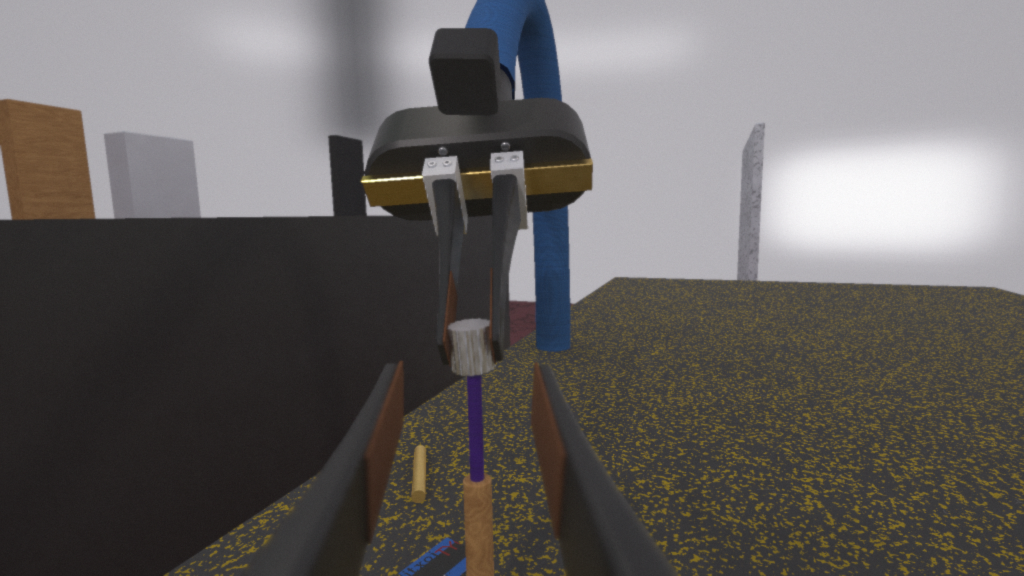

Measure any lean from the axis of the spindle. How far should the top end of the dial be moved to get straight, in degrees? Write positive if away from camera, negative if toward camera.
+3°
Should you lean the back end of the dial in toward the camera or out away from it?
away
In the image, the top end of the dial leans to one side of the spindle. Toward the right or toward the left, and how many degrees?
Toward the left, 4°
